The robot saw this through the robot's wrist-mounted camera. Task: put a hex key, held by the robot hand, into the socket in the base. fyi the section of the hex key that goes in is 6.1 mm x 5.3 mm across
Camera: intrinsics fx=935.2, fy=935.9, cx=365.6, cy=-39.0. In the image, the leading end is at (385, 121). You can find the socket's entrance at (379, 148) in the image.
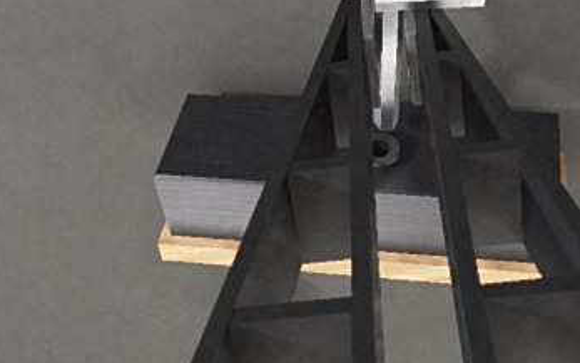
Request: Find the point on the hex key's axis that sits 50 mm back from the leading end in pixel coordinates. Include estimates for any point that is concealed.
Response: (389, 8)

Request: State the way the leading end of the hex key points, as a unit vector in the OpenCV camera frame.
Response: [0.00, 0.61, 0.79]

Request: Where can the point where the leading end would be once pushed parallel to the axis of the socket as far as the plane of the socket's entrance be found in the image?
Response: (386, 127)

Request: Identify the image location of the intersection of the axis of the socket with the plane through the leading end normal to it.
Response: (378, 142)

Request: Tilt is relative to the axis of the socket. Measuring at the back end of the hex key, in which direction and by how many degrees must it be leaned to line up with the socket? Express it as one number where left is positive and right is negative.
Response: +3°

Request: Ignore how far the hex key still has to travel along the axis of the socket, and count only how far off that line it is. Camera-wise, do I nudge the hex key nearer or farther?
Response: nearer

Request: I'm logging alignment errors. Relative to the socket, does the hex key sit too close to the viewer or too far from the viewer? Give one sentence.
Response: It sits too far from the viewer.

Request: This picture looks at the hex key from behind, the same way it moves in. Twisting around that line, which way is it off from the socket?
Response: Counterclockwise.

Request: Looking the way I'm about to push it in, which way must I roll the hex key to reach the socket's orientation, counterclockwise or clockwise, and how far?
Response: Clockwise, 11°.

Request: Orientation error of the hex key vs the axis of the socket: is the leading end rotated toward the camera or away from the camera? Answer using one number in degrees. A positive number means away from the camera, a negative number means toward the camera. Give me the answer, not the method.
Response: 16

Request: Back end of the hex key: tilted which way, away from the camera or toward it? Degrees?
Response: Toward the camera, 16°
